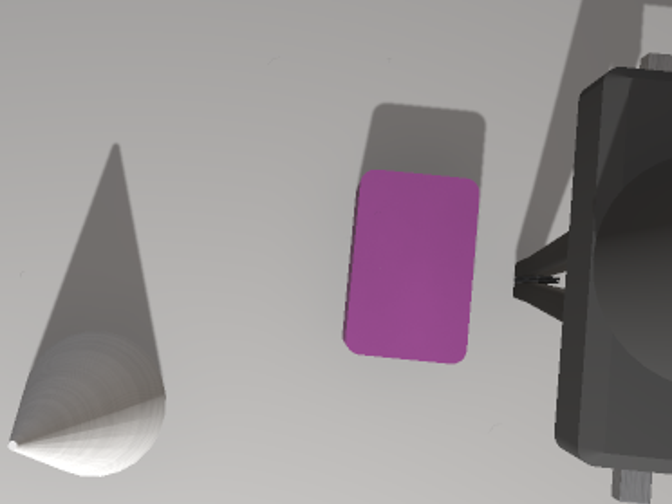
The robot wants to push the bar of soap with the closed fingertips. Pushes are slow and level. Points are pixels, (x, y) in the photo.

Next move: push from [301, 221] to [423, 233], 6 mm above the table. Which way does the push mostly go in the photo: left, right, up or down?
right

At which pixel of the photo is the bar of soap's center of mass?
[408, 266]

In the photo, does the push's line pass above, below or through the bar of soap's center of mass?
Above it

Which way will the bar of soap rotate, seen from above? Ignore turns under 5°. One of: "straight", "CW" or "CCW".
CW
